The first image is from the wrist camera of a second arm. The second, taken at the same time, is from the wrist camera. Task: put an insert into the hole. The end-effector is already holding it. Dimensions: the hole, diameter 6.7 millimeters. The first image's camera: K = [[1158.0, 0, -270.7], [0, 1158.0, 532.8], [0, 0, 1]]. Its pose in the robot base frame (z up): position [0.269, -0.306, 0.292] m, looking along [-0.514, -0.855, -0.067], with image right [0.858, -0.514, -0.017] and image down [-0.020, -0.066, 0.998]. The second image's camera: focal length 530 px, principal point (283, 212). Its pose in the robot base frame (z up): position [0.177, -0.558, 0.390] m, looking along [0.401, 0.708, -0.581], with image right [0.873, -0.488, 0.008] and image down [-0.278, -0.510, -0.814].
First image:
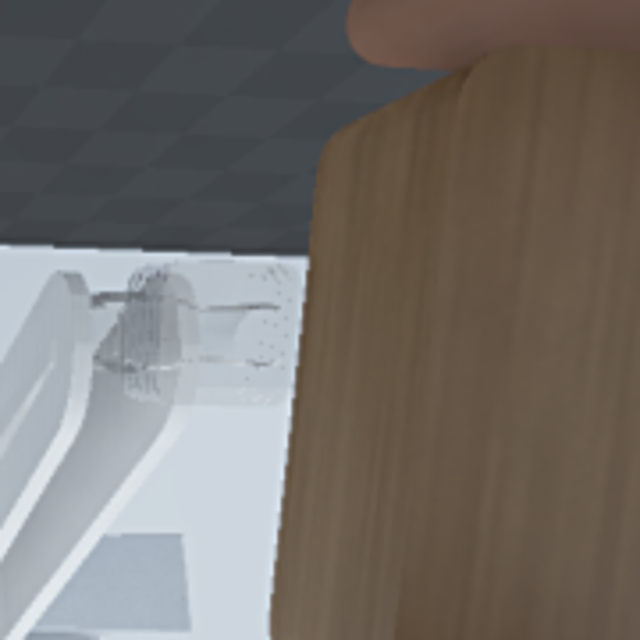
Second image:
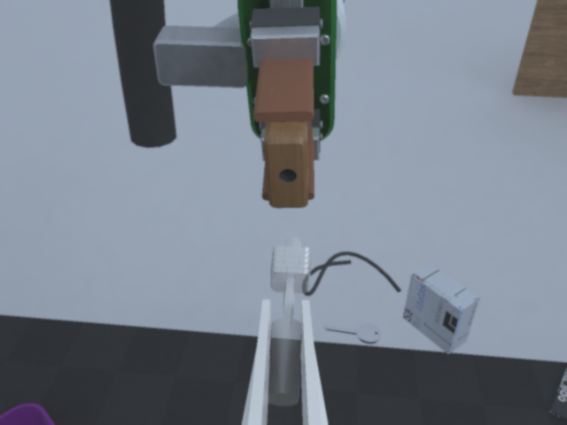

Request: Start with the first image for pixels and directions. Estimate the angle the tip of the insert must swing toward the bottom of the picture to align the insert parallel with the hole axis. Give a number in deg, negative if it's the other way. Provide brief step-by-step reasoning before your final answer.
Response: Tip at (264, 335)
30 mm back along its center line: (142, 332)
If it were straight, that would be at (150, 356)
The difference has a component of 24.6 px toward the top of the picture
At about 8.4 px/mm, that's 24.6 / 8.4 = 2.9 mm
Its tail end leans asin(2.9 / 30) = 6° that way, so its tip points toward the bottom of the picture
Answer: -6
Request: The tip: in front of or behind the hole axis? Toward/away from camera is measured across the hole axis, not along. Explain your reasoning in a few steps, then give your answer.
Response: The first image: tip at (264, 335), hole at (405, 420)
The second image: tip at (292, 242), hole at (287, 175)
Let g be the gap along the axis, d the offset away from the first image's camera, and s the offset downward in the first image
s ≈ -7.9 mm
In the first image it looks 11.7 mm out along the axis: 0.5 g - 0.86 d - 0.07 s = 11.7
In the second image it looks 24.8 mm out along the axis: 0.65 g + 0.08 d - 0.76 s = 24.8
Solving: g = 28.5 mm, d = 3.6 mm
Answer: Behind
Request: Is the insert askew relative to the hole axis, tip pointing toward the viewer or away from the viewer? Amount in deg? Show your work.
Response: Tip at (264, 335)
30 mm back along its center line: (142, 332)
If it were straight, that would be at (150, 356)
The difference has a component of 6.4 px toward the viewer
At about 8.37 px/mm, that's 6.4 / 8.37 = 0.8 mm
Its tail end leans asin(0.8 / 30) = 2° that way, so its tip points away from the viewer
Answer: Away, 2°
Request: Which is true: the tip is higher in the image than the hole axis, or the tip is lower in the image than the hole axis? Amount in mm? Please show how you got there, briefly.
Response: Tip at (264, 335), hole at (405, 420)
Gap along the axis ≈ 28.6 mm
Pushed straight in, it lands at (452, 301)
Its miss has a component of 113.7 px toward the top of the picture
Scale that way ≈ 14.36 px/mm
Offset = 113.7 / 14.36 = 7.9 mm
Answer: Higher, 7.9 mm
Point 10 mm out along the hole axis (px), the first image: (332, 421)
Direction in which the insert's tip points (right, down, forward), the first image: [0.03, 0.18, -0.98]
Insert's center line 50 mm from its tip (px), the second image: (284, 367)
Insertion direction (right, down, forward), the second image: [0.03, -0.70, 0.72]
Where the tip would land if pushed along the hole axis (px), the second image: (294, 191)
